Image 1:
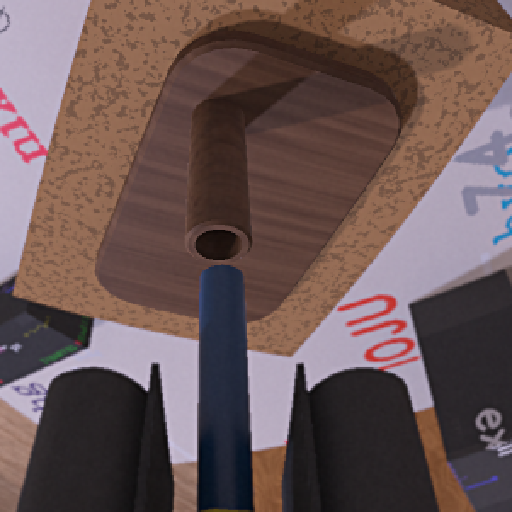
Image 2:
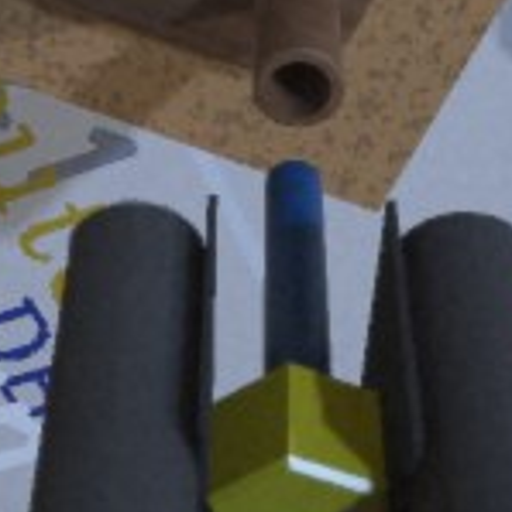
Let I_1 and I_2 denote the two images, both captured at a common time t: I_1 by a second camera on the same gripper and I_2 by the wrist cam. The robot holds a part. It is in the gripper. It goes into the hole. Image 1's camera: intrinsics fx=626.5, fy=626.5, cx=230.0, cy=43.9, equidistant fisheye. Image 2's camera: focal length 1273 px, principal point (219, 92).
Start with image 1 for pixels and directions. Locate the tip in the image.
(221, 278)
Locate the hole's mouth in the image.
(218, 245)
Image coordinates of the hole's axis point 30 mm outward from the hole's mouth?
(221, 466)
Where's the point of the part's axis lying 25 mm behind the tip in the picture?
(225, 488)
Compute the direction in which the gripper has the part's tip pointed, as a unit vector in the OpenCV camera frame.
[-0.02, -0.51, 0.86]
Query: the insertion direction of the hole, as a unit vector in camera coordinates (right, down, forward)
[-0.02, -0.51, 0.86]
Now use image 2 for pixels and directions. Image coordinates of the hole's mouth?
(298, 90)
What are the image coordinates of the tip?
(293, 183)
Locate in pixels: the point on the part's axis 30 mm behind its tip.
(298, 439)
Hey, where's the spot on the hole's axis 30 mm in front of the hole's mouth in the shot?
(304, 305)
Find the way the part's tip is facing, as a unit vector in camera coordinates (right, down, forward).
[0.04, -0.52, 0.85]
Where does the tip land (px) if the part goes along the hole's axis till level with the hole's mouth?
(292, 128)
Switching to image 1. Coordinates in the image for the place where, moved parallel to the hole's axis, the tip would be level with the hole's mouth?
(221, 222)
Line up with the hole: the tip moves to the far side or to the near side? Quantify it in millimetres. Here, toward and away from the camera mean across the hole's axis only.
far side, 4.2 mm
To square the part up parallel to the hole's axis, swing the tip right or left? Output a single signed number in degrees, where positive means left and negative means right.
0
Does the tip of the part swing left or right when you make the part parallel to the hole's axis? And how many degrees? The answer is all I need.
0 degrees
